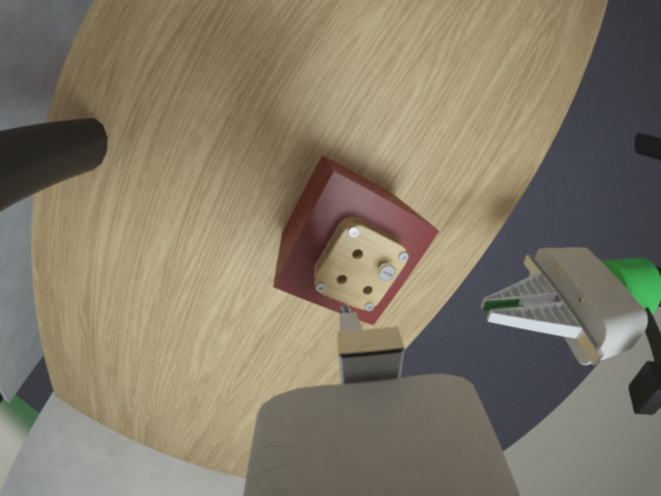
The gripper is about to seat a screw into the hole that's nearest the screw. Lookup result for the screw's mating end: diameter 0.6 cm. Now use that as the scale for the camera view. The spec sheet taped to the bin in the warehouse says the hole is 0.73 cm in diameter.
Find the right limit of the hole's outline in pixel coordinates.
(347, 278)

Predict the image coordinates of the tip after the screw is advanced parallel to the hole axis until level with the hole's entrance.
(336, 274)

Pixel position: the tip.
(344, 309)

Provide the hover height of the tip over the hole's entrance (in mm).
37.8 mm

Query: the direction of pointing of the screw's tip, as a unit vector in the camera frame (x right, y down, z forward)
[-0.09, -0.38, 0.92]

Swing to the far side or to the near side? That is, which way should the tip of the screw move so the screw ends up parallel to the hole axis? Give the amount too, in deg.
Unclear from this view: somewhere between 13 deg to the near side and 37 deg to the far side. A closer look or another angle would help.

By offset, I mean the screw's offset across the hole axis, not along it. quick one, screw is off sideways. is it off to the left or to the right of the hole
to the left

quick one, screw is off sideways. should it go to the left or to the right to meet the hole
to the right

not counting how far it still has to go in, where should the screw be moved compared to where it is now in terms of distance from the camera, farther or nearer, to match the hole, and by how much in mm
farther, 4.3 mm

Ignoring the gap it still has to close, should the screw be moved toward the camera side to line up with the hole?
No

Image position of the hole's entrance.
(341, 279)

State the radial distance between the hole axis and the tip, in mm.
5.0 mm
